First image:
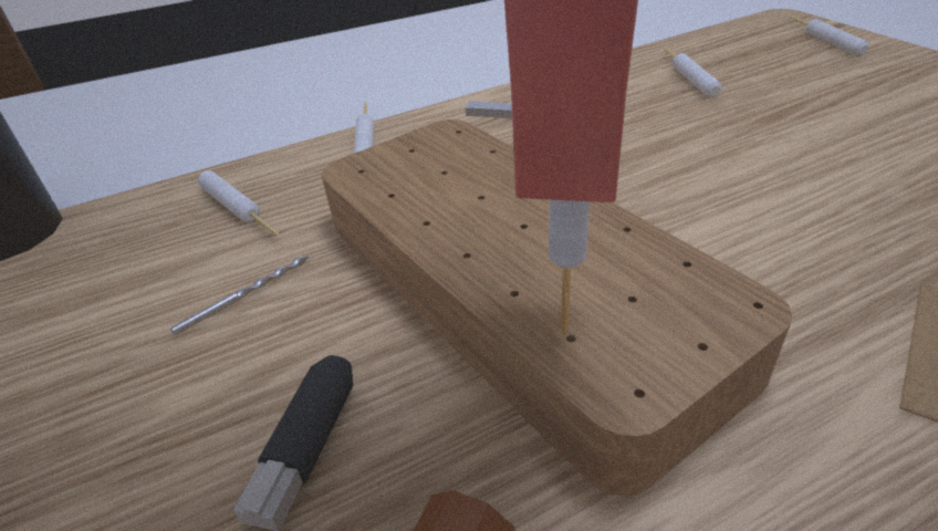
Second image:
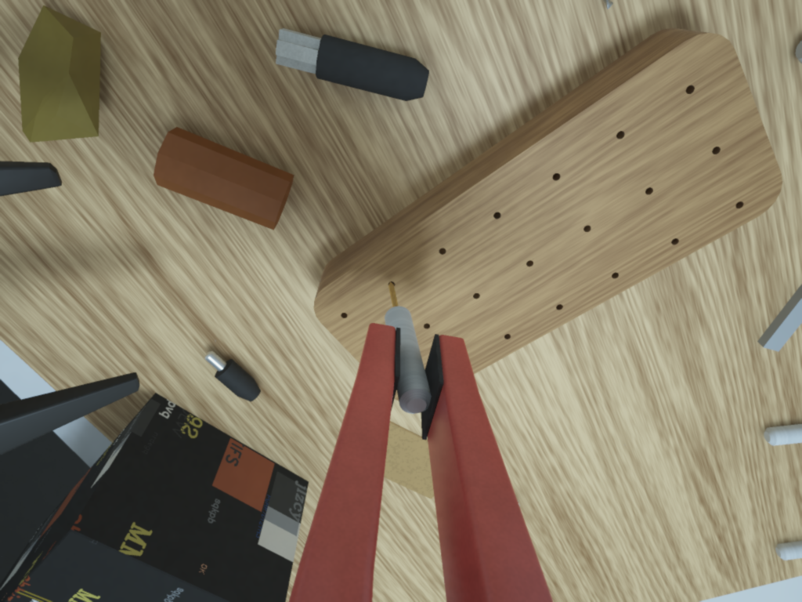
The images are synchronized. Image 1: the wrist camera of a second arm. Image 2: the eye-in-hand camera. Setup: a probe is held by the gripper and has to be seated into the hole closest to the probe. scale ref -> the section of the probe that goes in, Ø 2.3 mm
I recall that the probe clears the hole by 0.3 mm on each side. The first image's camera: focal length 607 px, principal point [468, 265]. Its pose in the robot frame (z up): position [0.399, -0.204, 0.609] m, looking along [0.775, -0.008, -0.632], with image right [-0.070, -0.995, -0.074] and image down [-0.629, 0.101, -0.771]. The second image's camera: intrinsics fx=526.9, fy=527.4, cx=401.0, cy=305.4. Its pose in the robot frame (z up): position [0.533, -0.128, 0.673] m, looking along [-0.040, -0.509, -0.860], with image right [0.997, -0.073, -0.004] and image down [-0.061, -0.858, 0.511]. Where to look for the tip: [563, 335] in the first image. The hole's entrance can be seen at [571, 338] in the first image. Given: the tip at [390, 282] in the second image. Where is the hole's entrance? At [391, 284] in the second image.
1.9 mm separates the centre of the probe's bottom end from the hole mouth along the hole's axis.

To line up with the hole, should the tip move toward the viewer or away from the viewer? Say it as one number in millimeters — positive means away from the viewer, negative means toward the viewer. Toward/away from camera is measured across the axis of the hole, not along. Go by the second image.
2.1

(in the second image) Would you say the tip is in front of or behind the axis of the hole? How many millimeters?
in front, 2.1 mm

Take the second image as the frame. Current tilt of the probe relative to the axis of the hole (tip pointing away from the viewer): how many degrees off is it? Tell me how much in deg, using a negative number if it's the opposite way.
-1
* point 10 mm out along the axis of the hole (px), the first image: [572, 314]
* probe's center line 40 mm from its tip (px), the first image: [569, 211]
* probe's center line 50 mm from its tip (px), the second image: [405, 355]
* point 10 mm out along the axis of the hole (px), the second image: [391, 296]
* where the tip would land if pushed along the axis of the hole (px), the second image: [390, 280]
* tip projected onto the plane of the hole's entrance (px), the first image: [563, 340]

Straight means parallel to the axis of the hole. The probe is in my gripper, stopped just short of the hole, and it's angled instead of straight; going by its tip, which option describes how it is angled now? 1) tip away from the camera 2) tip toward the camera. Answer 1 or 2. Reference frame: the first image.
2

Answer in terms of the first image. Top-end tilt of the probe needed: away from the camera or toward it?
The top end needs tilting 7° toward the camera.
